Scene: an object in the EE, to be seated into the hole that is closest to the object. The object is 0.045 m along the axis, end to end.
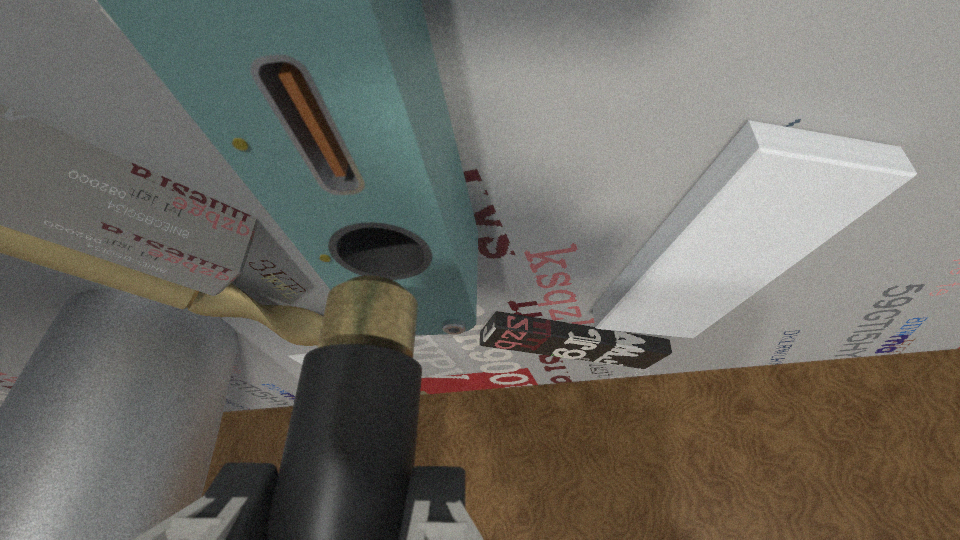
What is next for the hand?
It's lined up and straight, so guide it straight in.
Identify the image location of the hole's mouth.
[381, 253]
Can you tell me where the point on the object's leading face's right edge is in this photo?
[405, 295]
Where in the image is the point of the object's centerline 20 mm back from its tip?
[358, 404]
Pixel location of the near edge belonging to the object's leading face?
[377, 276]
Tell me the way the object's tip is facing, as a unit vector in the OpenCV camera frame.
[0.02, -0.85, 0.53]
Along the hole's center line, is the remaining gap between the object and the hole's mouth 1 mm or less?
No
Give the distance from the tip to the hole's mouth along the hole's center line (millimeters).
8
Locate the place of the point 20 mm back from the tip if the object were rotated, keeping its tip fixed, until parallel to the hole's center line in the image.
[358, 404]
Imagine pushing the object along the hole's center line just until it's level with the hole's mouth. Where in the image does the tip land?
[380, 253]
